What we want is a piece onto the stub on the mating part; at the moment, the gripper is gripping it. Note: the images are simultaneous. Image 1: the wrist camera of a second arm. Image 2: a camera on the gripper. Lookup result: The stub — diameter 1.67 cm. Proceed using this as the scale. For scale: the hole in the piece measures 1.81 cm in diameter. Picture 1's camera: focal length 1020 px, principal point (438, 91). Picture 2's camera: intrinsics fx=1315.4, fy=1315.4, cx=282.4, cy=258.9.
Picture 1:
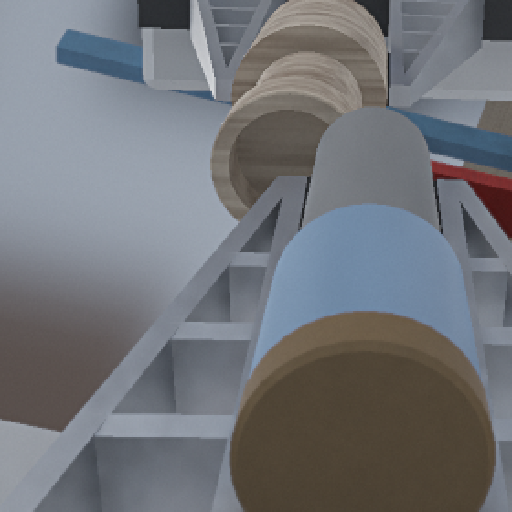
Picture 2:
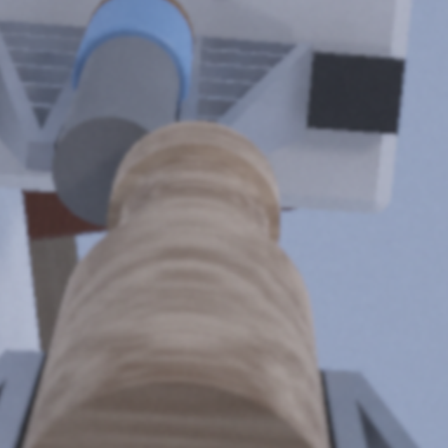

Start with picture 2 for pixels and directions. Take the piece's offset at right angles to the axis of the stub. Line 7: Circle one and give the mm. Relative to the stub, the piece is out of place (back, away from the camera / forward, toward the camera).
Back, away from the camera, 1 mm
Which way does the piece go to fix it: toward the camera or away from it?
Toward the camera, 1 mm.
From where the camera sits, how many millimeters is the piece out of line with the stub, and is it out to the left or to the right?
13 mm, to the right
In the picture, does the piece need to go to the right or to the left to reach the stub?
It needs to go to the left.
